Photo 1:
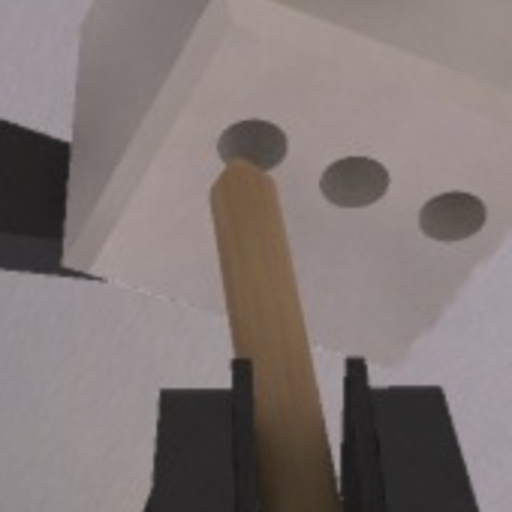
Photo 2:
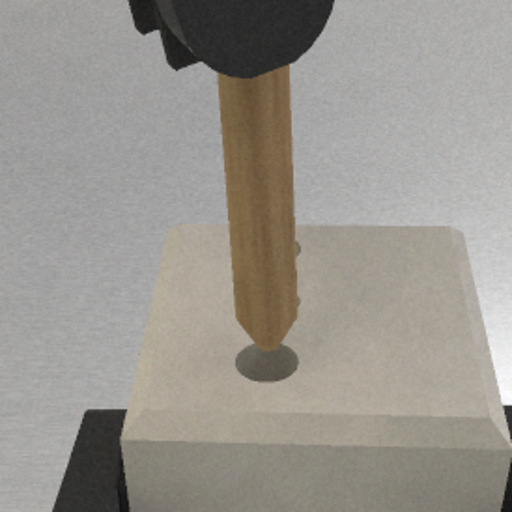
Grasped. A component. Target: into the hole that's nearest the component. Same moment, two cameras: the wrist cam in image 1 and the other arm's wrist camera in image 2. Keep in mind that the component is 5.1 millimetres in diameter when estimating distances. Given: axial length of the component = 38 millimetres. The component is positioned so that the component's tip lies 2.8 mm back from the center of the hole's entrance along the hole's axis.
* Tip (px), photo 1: (238, 167)
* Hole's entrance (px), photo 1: (252, 146)
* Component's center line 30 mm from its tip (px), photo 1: (294, 478)
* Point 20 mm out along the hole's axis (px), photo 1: (262, 335)
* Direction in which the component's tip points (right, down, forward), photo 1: [-0.08, -0.70, 0.71]
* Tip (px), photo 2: (268, 345)
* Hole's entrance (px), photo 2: (266, 361)
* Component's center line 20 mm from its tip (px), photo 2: (255, 117)
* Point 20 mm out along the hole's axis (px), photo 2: (264, 153)
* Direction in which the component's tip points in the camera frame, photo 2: [0.07, 0.84, 0.53]
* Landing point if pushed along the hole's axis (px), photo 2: (268, 370)
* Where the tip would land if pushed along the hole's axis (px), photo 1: (237, 143)
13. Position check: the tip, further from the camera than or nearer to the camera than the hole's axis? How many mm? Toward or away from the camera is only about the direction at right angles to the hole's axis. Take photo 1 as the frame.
Nearer, 0.4 mm
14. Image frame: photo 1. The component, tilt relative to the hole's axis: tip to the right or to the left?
Left
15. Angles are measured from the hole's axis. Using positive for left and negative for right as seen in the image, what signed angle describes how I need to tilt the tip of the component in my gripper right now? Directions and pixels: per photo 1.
-5°
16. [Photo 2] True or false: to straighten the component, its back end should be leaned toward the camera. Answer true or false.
true
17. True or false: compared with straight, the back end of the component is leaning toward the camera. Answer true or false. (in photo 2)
false
